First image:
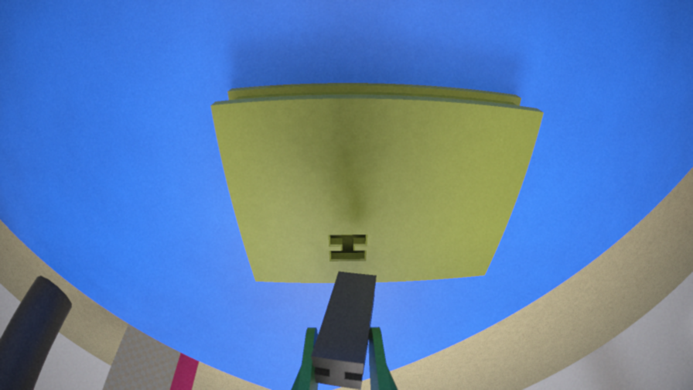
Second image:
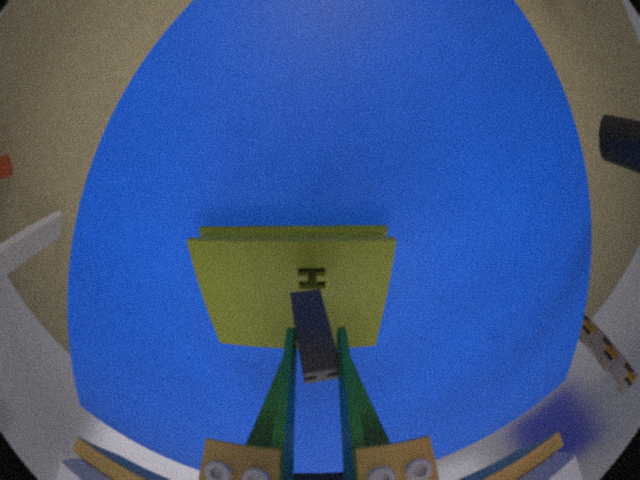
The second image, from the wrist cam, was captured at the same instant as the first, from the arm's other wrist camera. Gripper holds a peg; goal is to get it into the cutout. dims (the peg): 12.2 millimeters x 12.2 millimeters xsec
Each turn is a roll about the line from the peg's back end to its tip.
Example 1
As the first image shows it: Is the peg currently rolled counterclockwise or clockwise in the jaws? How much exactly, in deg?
1° clockwise
